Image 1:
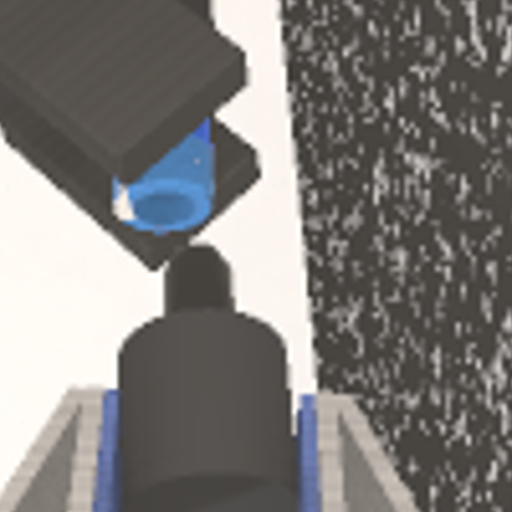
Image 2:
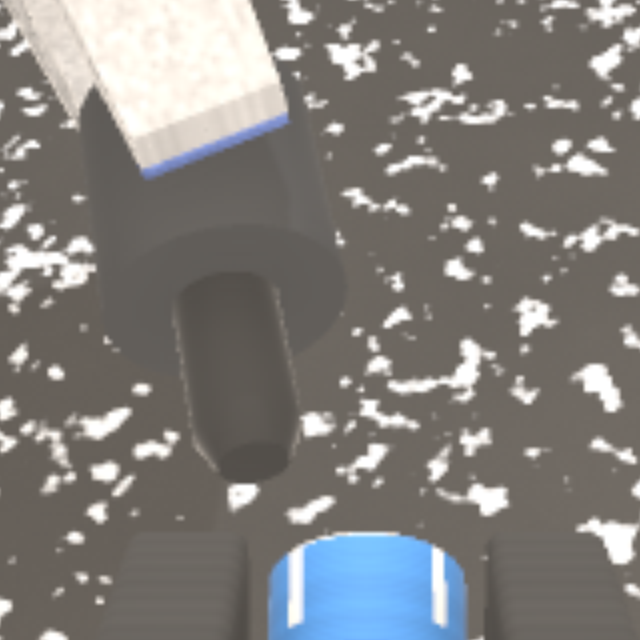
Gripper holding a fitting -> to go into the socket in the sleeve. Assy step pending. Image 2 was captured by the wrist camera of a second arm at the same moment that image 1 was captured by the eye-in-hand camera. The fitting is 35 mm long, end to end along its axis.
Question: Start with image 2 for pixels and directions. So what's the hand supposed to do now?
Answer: Tilt the fitting's tail end 10.5° to the right, pivoting on its tip. Shift the fitting 8 mm to the right and 5 mm toward the viewer. Then push it straight in.
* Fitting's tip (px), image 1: (196, 256)
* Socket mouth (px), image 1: (164, 208)
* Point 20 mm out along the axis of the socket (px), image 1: (170, 346)
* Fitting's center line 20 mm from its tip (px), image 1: (204, 394)
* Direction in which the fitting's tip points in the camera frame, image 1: [-0.05, -0.87, 0.49]
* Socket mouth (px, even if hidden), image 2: (367, 578)
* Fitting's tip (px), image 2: (254, 463)
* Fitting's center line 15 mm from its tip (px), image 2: (225, 305)
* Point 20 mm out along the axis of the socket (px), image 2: (367, 340)
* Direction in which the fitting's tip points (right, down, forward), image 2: [0.18, 0.76, -0.63]
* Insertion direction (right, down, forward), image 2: [0.00, 0.78, -0.62]
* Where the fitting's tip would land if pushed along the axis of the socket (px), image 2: (247, 609)
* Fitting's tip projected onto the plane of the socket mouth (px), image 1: (191, 172)
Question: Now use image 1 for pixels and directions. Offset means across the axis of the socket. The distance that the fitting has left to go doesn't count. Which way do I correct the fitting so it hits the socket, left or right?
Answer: left
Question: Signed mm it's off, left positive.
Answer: -4 mm
